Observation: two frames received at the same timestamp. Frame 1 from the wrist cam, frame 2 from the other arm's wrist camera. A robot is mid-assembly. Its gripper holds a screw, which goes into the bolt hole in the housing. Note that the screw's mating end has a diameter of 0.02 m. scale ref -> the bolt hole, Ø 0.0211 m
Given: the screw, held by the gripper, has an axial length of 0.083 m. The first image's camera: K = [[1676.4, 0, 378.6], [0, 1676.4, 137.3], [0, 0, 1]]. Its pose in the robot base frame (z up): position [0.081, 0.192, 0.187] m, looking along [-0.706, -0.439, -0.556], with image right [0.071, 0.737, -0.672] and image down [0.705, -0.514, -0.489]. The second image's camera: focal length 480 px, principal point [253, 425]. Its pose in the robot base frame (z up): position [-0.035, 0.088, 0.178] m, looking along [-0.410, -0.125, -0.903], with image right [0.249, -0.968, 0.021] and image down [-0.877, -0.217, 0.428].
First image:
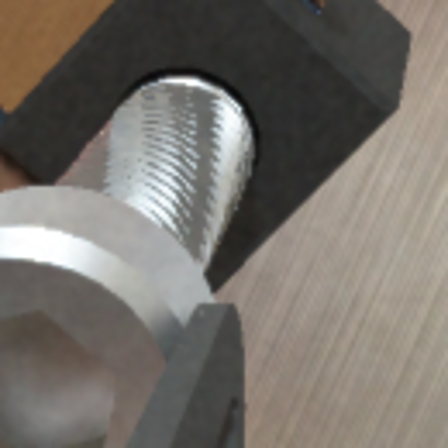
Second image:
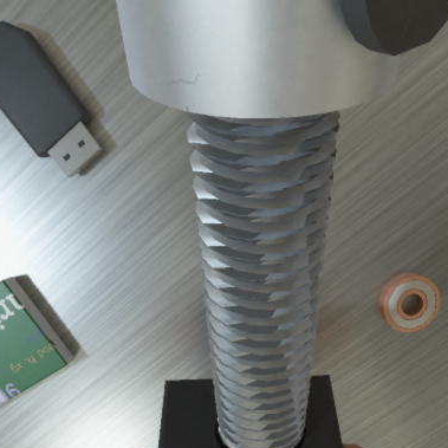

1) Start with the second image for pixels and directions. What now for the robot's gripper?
It's lined up and straight, so slide it straight in.
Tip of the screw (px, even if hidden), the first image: [183, 145]
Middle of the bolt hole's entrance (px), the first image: [183, 142]
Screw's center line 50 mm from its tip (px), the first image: [103, 273]
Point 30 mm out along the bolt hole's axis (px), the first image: [140, 210]
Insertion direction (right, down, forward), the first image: [0.06, -0.27, 0.96]
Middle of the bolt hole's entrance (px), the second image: [260, 428]
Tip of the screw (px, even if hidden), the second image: [261, 426]
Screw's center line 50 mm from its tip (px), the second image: [262, 218]
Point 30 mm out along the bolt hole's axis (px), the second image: [260, 326]
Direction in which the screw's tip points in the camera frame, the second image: [0.01, 0.62, 0.79]
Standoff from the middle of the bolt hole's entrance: 0 mm
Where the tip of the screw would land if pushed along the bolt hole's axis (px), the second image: [261, 427]
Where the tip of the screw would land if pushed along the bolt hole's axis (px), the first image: [183, 145]
